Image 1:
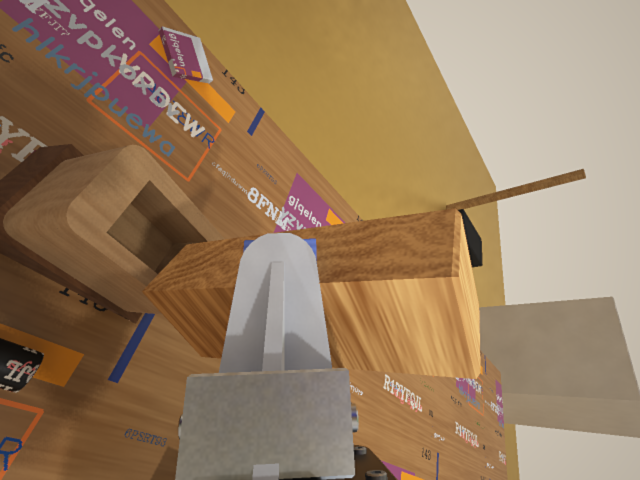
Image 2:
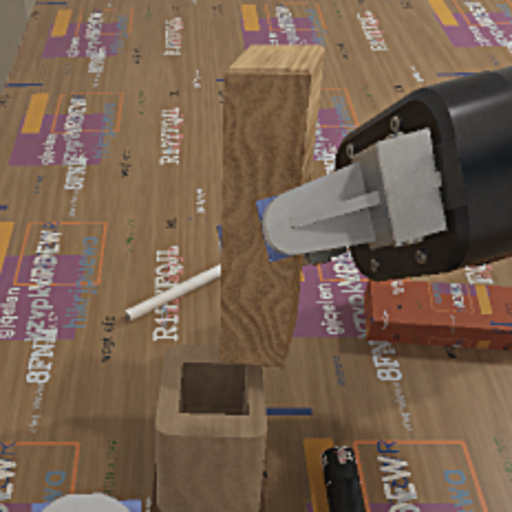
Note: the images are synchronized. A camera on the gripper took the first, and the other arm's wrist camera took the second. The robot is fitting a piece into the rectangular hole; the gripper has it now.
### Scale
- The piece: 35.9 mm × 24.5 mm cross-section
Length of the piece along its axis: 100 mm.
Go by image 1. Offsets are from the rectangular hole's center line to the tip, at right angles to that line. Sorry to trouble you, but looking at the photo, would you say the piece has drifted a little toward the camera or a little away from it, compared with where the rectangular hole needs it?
away

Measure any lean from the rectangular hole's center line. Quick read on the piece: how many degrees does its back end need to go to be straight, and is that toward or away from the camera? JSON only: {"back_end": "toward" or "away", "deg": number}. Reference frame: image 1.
{"back_end": "away", "deg": 2.4}

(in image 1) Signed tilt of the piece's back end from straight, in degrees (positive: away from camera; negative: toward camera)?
-2.4°

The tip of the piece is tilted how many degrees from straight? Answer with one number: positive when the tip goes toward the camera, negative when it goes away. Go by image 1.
-2.4°

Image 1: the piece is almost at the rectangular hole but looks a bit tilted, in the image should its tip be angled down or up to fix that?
its tip should be angled up.

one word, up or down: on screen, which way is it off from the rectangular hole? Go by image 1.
down

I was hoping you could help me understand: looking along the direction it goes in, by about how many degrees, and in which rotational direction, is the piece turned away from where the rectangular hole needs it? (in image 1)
12.3° clockwise

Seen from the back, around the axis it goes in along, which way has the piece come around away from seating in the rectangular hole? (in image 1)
Clockwise

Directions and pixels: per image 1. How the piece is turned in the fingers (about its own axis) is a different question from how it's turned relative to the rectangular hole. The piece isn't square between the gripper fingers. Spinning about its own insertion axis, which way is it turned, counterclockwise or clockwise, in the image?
clockwise

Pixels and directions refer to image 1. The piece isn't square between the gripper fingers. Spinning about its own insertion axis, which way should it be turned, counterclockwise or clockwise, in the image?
counterclockwise

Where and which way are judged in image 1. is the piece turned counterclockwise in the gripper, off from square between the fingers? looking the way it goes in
no
